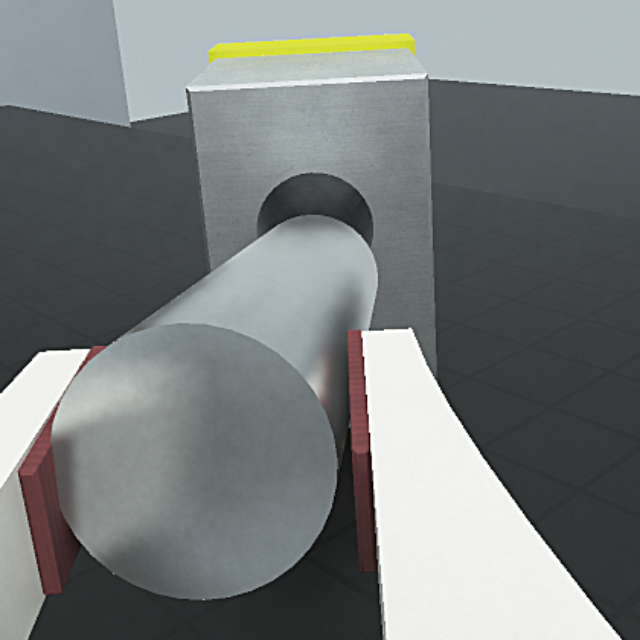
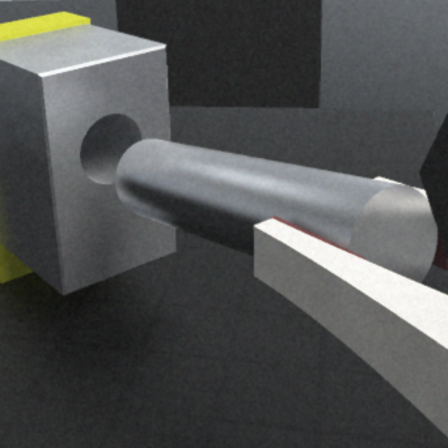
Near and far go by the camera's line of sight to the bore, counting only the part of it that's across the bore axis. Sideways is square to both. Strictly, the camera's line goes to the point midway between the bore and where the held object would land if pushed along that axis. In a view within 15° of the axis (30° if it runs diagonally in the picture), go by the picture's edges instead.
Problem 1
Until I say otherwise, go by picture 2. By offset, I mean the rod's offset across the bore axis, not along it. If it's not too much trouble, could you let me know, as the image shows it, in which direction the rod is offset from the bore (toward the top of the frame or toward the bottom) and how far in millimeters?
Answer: Toward the bottom of the frame, 4 mm
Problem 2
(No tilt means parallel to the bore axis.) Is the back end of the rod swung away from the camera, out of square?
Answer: No
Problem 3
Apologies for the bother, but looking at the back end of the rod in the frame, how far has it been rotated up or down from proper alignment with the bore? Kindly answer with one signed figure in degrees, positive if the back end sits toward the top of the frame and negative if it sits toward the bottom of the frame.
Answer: +5.9°
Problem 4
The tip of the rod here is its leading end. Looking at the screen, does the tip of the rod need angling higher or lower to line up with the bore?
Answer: Higher
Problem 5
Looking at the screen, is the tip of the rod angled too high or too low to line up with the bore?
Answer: Too low
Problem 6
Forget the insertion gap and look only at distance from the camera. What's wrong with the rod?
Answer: Too far from the camera.
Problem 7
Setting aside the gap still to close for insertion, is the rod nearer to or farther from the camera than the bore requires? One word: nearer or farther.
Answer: farther
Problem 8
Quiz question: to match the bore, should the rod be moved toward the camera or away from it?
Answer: Toward it
